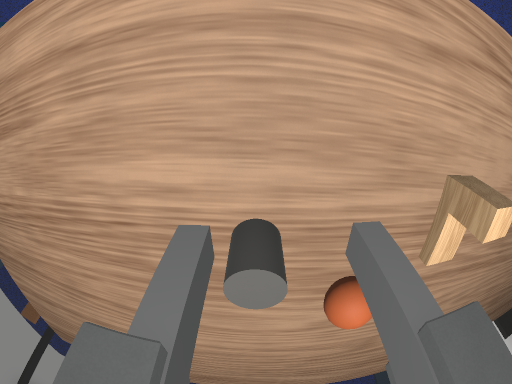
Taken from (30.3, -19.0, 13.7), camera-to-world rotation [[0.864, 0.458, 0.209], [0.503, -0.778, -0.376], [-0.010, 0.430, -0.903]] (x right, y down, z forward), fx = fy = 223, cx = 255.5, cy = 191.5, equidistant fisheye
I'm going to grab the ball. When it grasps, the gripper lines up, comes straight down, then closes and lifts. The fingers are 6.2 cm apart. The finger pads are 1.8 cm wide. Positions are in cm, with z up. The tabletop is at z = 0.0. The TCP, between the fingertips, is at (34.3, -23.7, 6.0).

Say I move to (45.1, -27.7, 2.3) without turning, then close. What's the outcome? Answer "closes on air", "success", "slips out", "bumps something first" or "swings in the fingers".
success
